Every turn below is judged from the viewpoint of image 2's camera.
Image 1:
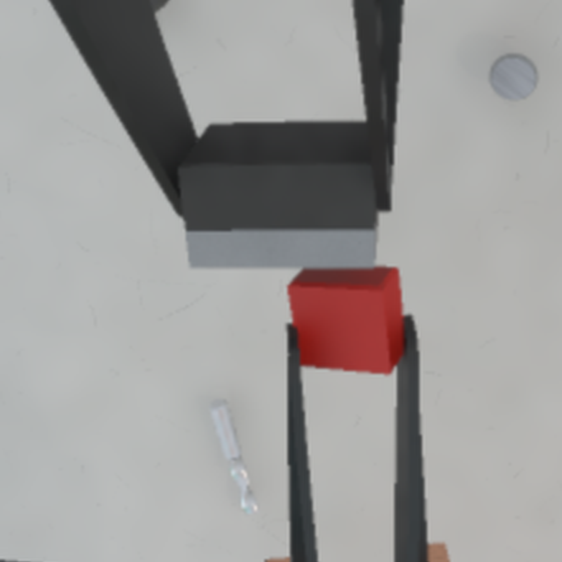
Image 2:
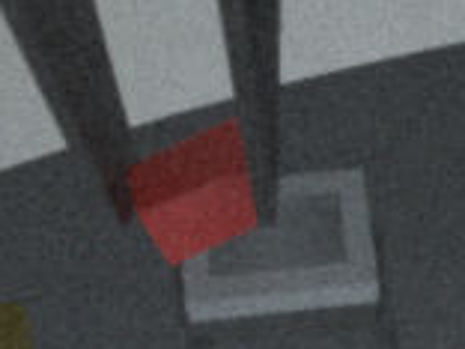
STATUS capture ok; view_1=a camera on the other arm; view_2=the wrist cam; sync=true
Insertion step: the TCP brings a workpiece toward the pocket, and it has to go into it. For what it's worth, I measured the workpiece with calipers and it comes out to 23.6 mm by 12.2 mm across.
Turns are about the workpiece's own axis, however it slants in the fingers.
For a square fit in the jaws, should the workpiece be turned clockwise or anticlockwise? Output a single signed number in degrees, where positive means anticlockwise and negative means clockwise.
-26
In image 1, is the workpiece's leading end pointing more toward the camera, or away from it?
toward
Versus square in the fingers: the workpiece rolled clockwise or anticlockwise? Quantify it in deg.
anticlockwise, 26°
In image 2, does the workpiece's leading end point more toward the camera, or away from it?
away
